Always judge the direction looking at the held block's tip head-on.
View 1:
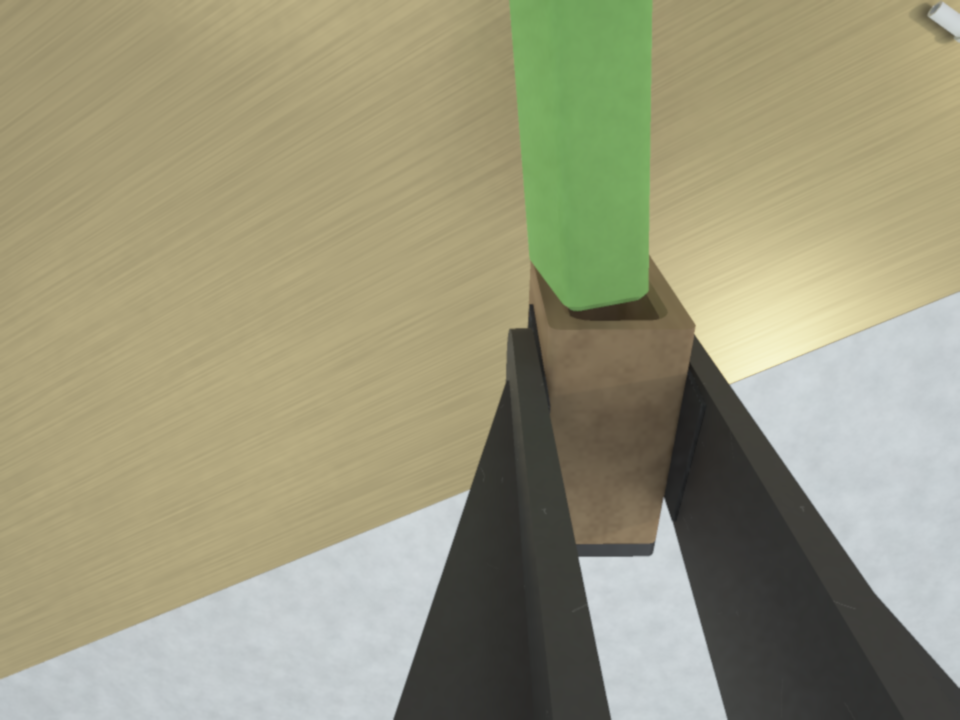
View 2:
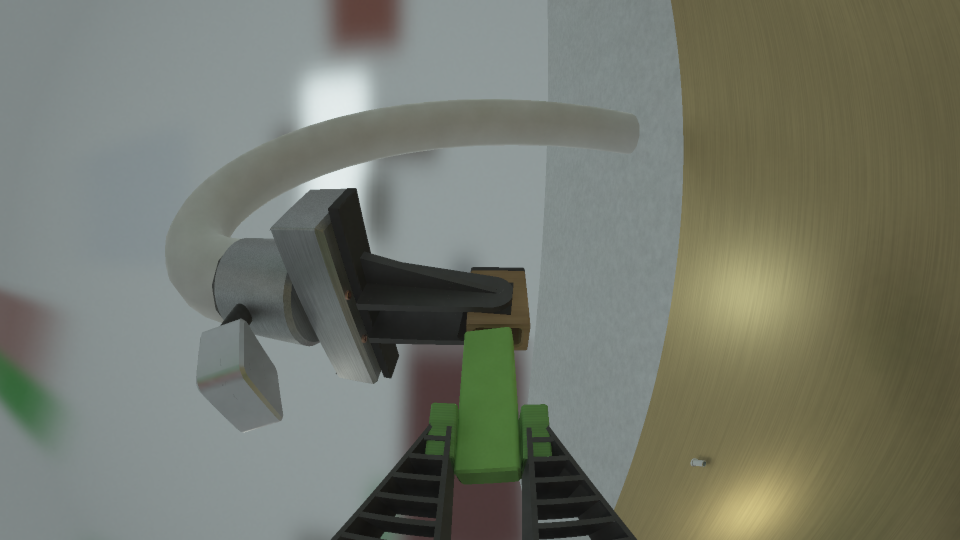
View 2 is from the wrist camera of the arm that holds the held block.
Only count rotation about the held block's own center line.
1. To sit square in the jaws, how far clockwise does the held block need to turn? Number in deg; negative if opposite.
-9.4
